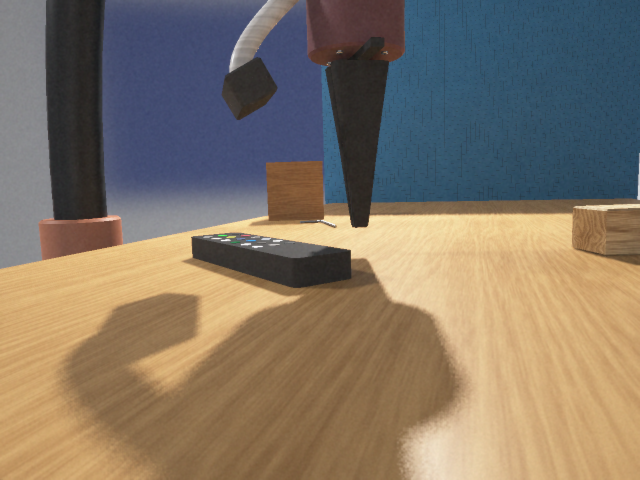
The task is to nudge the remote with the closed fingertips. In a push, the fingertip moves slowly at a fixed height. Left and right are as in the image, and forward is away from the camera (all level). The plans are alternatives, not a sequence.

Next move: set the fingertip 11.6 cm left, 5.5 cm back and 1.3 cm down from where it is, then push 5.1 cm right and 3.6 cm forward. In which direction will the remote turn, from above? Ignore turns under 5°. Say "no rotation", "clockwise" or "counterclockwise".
clockwise

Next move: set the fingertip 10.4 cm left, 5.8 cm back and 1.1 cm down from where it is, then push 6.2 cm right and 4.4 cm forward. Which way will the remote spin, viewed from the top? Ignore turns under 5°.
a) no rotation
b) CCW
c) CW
c

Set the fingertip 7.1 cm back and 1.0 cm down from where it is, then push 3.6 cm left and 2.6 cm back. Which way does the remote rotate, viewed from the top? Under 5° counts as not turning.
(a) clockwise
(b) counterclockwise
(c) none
a

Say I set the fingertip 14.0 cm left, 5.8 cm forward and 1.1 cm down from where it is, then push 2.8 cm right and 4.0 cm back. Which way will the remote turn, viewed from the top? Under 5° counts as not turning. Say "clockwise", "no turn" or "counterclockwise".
no turn

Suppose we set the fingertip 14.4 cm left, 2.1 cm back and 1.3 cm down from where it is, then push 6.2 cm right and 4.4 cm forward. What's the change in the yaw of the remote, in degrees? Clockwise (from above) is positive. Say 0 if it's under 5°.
31

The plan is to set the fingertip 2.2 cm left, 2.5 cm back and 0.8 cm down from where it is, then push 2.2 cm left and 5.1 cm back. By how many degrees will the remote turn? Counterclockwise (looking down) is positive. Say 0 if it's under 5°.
-17

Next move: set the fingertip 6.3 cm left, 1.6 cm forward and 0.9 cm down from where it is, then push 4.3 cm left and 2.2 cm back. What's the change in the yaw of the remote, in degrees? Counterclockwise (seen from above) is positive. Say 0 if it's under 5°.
24

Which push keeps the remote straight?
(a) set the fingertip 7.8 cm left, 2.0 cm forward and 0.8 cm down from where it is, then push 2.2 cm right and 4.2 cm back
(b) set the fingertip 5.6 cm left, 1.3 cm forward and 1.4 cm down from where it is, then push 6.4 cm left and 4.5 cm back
(a)

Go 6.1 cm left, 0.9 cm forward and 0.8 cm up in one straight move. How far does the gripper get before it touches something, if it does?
All the way

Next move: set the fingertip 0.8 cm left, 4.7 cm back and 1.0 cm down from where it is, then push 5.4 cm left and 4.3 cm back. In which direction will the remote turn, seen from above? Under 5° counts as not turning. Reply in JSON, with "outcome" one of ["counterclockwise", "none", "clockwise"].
{"outcome": "clockwise"}
